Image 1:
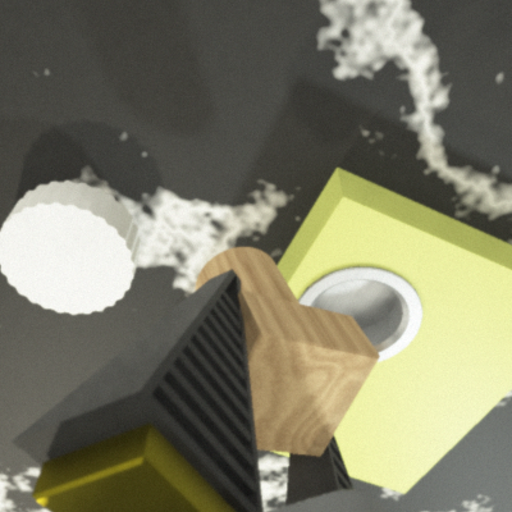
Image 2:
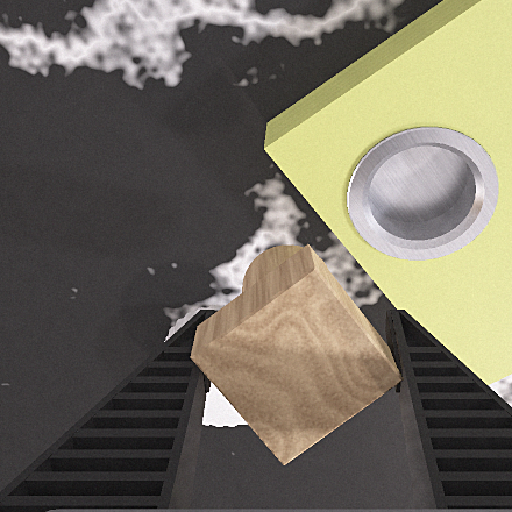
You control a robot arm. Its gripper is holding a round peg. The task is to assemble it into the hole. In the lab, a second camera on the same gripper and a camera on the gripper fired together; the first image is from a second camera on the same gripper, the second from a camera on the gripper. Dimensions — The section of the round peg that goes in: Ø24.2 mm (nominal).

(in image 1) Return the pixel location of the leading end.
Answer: [237, 284]

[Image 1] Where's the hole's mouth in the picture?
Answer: [357, 320]

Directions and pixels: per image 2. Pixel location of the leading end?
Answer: [287, 288]

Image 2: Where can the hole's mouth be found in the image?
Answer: [423, 198]

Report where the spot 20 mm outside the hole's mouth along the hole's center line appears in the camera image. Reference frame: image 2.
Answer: [436, 238]

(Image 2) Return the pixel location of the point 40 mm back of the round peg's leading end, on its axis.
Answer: [296, 352]

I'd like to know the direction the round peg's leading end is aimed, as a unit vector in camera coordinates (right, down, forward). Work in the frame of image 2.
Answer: [-0.07, -0.20, 0.98]

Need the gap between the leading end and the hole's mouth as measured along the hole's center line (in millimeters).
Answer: 9.7 mm

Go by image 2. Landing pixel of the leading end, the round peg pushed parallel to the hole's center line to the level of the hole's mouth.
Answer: [288, 267]

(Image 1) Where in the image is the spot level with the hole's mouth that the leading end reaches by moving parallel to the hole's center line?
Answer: [238, 264]

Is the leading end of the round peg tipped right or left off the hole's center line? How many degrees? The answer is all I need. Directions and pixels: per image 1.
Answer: left, 17°

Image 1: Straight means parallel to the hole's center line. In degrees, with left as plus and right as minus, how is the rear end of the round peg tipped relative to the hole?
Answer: -17°

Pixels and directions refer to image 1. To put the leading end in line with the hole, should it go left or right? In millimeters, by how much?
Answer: right, 34.5 mm

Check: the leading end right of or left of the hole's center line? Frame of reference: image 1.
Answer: left

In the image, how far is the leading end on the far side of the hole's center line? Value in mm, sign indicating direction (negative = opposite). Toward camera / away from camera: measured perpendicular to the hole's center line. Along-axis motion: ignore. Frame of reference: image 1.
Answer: -24.3
